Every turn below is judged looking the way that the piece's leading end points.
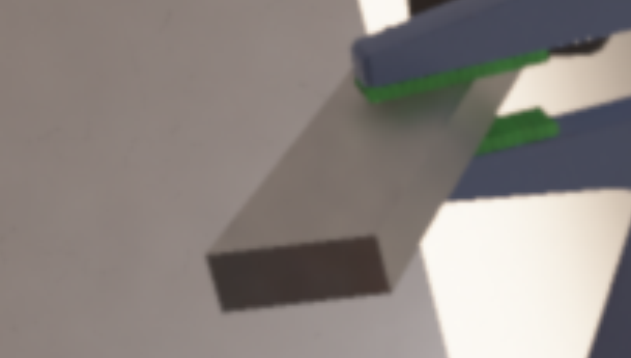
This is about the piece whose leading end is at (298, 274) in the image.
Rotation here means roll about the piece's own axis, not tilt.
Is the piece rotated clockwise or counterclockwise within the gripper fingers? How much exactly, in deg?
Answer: Clockwise, 5°
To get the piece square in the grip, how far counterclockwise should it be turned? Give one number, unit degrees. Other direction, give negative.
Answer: +5
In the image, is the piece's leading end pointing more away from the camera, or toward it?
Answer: Toward
